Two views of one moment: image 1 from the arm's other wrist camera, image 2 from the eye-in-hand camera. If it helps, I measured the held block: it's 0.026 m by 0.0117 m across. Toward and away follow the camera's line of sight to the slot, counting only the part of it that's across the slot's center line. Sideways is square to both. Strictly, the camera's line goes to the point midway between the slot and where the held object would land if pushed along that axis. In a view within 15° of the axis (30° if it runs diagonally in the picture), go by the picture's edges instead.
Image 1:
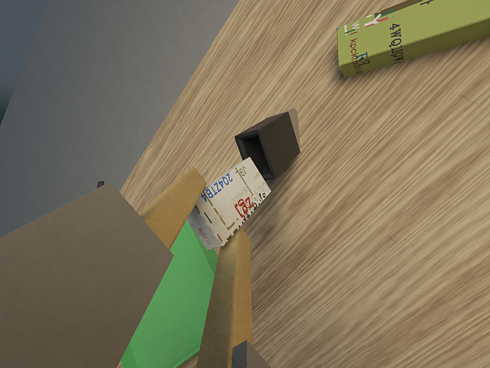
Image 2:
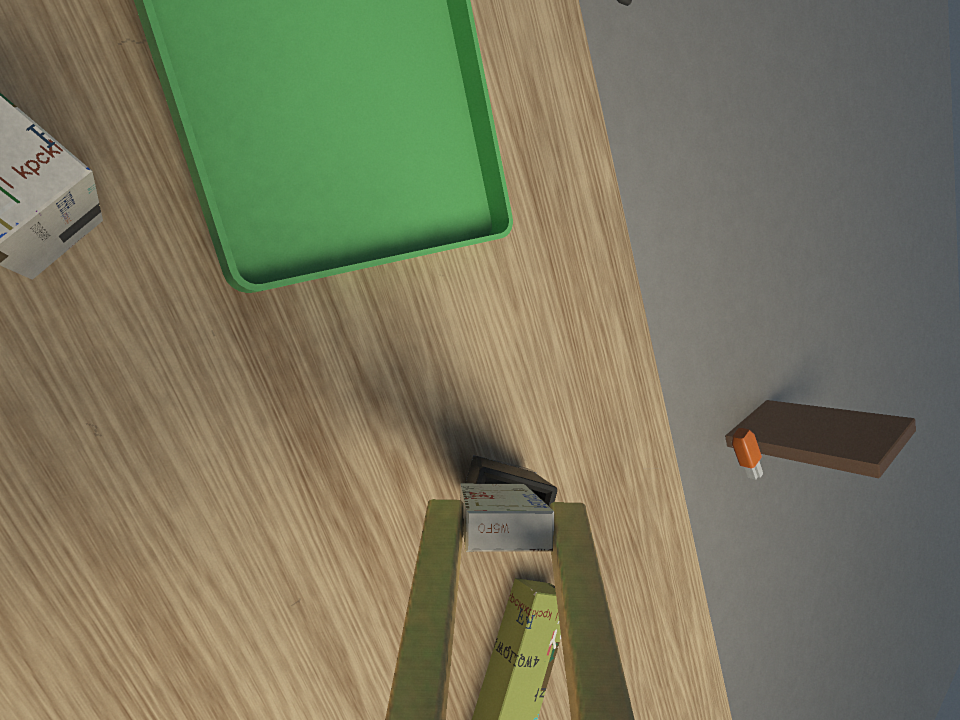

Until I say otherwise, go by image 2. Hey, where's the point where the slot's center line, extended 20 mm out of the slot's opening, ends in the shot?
(520, 509)
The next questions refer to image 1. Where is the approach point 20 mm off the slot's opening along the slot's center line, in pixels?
(240, 169)
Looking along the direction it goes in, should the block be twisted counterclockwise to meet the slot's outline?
No.
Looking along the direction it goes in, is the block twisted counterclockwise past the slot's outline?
Yes.
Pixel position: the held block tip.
(254, 177)
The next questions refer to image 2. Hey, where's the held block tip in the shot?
(492, 498)
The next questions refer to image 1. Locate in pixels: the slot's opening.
(254, 157)
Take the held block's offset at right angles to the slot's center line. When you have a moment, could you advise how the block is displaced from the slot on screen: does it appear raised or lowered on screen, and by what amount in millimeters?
Lowered, 9.4 mm
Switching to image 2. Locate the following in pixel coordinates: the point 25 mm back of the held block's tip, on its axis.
(498, 509)
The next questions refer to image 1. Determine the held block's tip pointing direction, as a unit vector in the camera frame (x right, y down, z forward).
[0.45, -0.42, 0.79]
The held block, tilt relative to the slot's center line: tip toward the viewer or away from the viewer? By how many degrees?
0 deg
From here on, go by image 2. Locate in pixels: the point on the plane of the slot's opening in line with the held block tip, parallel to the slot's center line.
(490, 494)
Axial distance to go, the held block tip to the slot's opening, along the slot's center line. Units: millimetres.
9.2 mm
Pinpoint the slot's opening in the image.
(513, 500)
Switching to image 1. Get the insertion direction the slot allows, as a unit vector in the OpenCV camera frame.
[0.45, -0.42, 0.79]
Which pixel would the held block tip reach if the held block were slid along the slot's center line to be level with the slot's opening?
(260, 171)
